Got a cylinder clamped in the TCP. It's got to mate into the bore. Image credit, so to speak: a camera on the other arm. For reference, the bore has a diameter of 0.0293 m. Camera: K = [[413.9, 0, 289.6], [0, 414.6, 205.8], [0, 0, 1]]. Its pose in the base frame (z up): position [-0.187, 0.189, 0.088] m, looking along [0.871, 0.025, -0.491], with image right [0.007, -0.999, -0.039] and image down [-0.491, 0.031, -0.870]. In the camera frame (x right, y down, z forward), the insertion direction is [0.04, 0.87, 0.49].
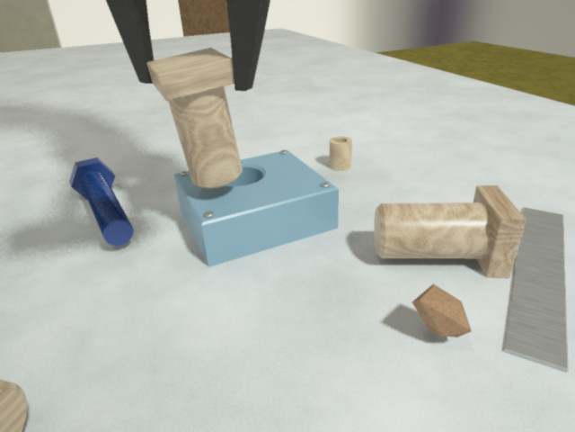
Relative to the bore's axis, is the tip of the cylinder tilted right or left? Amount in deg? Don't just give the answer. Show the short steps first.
Tip at (217, 177)
50 mm back along its center line: (194, 86)
If it were straight, that would be at (205, 83)
The difference has a component of 10.7 px left
At about 2.12 px/mm, that's 10.7 / 2.12 = 5.0 mm
Its tail end leans asin(5.0 / 50) = 6° that way, so its tip points right
Final answer: right, 6°
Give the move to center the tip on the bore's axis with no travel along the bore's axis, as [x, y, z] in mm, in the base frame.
[24.4, -7.7, 0.0]
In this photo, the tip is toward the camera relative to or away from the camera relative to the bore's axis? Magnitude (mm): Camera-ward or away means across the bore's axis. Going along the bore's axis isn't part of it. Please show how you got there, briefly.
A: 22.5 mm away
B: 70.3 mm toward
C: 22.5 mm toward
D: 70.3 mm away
Tip at (217, 177), bore at (239, 174)
Gap along the axis ≈ 10.0 mm
Pushed straight in, it lands at (220, 193)
Its miss has a component of 16.9 px toward the camera
Scale that way ≈ 0.75 px/mm
Offset = 16.9 / 0.75 = 22.5 mm
Final answer: C
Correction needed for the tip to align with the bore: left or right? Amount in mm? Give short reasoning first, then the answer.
Tip at (217, 177), bore at (239, 174)
Gap along the axis ≈ 10.0 mm
Pushed straight in, it lands at (220, 193)
Its miss has a component of 21.0 px left
Scale that way ≈ 1.74 px/mm
Offset = 21.0 / 1.74 = 12.1 mm
Final answer: right, 12.1 mm
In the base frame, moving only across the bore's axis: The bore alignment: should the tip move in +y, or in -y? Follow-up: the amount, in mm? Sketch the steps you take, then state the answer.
Move right ≈ 12.1 mm, along [0.18, -0.98, 0.00]
Move away from the camera ≈ 22.6 mm, along [0.98, 0.18, 0.00]
y: 12.1 × -0.98 + 22.6 × 0.18 = -7.8 mm
Final answer: -y, 7.8 mm
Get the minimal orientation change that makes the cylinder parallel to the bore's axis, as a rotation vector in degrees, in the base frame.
[5, 4, 0]
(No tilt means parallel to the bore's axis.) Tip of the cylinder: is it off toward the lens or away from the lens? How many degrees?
Away from the lens, 3°
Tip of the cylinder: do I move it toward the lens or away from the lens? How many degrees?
Toward the lens, 3°
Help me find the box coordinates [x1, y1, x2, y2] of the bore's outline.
[214, 164, 263, 184]
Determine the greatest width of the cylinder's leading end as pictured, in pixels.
44 px
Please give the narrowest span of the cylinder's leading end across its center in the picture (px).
20 px
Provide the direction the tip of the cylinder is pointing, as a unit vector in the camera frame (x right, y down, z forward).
[0.13, 0.83, 0.55]
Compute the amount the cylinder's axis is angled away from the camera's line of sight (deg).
63°
